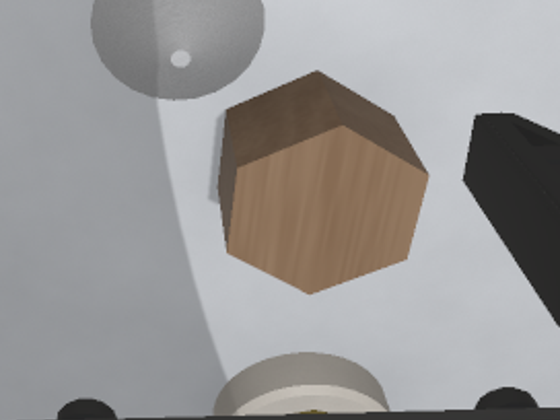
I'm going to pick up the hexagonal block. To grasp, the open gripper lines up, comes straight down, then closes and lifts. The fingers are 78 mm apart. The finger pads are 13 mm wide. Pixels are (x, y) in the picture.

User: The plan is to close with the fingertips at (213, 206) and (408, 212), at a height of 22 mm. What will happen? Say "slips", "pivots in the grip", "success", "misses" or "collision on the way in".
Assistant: success
